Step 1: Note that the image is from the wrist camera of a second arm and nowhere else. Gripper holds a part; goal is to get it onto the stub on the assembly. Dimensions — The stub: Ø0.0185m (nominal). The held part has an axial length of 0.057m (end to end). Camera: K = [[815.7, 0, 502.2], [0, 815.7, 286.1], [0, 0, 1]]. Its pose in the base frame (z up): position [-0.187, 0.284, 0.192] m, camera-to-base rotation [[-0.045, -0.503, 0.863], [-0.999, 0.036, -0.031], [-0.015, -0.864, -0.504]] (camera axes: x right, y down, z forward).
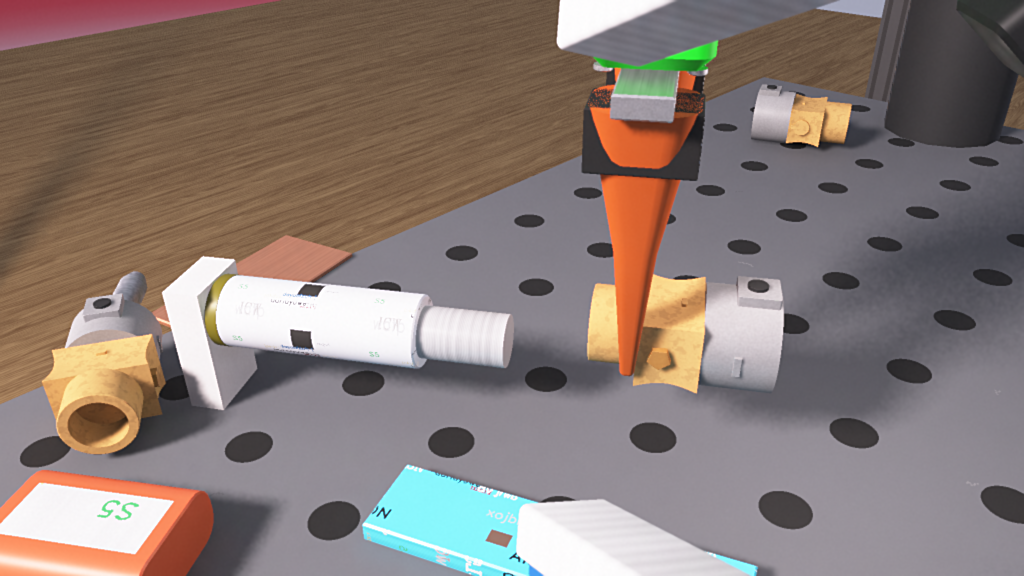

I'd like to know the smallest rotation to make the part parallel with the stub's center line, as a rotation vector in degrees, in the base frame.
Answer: [0, 0, 0]
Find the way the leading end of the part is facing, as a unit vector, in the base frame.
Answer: [0.26, 0.97, 0.00]
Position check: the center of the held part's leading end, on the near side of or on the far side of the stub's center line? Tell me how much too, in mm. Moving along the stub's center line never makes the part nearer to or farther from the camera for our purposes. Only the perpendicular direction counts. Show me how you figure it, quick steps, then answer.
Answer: Leading end at (592,321), stub at (508,341)
Gap along the axis ≈ 28.4 mm
Pushed straight on, it lands at (507,312)
Its miss has a component of 3.5 px to the near side
Scale that way ≈ 0.54 px/mm
Offset = 3.5 / 0.54 = 6.5 mm
Answer: 6.5 mm to the near side
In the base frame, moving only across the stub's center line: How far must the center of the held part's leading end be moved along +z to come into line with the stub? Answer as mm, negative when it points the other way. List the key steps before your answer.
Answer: Move toward the bottom of the picture ≈ 9.5 mm, along [-0.54, 0.14, -0.83]
Move to the far side ≈ 6.4 mm, along [0.80, -0.22, -0.56]
z: 9.5 × -0.83 + 6.4 × -0.56 = -11.5 mm
Answer: -11.5
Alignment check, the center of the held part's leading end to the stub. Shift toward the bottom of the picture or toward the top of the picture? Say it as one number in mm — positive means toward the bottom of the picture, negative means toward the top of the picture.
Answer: 9.5
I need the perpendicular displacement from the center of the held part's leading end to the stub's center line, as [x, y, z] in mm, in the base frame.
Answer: [0.1, 0.0, -11.5]
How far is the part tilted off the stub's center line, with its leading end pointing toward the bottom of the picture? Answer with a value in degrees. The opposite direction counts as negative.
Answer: 0
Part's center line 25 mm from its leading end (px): (670,330)
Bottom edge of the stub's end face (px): (505,368)
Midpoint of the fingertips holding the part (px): (631,343)
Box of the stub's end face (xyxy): [502, 314, 513, 368]
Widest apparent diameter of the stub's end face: 54 px
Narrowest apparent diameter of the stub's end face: 10 px
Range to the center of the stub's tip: 27.9 cm
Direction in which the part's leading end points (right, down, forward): [-0.98, -0.10, 0.19]
